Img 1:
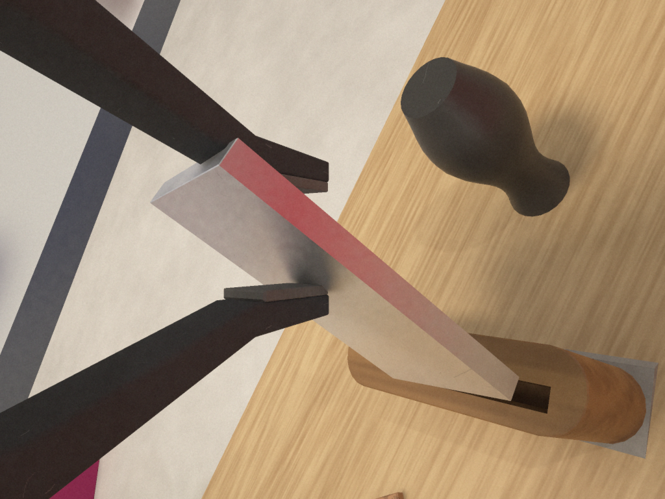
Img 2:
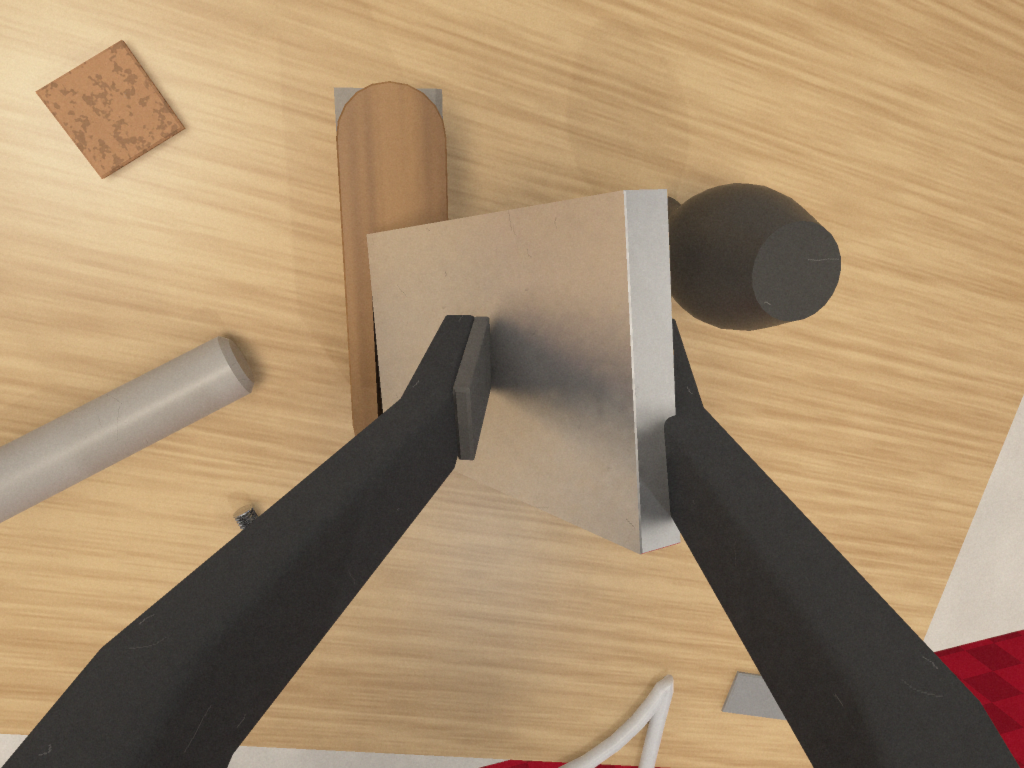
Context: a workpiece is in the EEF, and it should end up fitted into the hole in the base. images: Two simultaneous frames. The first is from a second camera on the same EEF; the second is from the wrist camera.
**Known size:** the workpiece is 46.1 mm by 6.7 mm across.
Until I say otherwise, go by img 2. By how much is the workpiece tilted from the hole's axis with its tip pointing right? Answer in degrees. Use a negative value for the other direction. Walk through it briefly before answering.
Tip at (390, 337)
50 mm back along its center line: (493, 352)
If it were straight, that would be at (398, 402)
The difference has a component of 97.8 px right
At about 5.87 px/mm, that's 97.8 / 5.87 = 16.7 mm
Its tail end leans asin(16.7 / 50) = 20° that way, so its tip points left
Final answer: -20

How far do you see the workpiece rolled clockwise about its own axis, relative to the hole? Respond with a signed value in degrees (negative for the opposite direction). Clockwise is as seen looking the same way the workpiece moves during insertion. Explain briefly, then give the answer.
Across its tip, its midline runs from (380, 233) to (399, 437)
Matched to the hole, that would run from (382, 233) to (397, 437)
So it's rolled about 1° counterclockwise
Final answer: -1

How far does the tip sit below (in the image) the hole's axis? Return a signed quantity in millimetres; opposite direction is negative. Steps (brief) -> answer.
Tip at (390, 337), hole at (389, 337)
Gap along the axis ≈ 9.6 mm
Pushed straight in, it lands at (388, 328)
Its miss has a component of 9.5 px up in the image
Scale that way ≈ 4.14 px/mm
Offset = 9.5 / 4.14 = 2.3 mm
Final answer: -2.3

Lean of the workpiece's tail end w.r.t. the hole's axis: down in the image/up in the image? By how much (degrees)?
up, 8°

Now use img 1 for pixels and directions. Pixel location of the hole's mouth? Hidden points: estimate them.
(474, 383)

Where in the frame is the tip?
(449, 378)

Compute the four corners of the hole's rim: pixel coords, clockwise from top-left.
(417, 358), (550, 386), (547, 413), (413, 380)

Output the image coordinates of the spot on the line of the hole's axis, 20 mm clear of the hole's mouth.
(433, 375)

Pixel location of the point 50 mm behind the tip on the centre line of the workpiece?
(327, 284)

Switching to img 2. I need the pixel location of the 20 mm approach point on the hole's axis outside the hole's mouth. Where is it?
(392, 358)

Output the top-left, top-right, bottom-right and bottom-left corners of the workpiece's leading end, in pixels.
(366, 234), (394, 232), (412, 434), (385, 439)

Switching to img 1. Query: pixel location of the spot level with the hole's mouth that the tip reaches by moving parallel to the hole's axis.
(468, 381)

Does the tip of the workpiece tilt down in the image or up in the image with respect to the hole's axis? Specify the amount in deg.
down, 20°

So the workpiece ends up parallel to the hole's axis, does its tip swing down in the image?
no

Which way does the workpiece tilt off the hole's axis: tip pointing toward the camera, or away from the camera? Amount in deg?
toward, 8°

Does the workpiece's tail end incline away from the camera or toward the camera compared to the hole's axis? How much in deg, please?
away, 8°
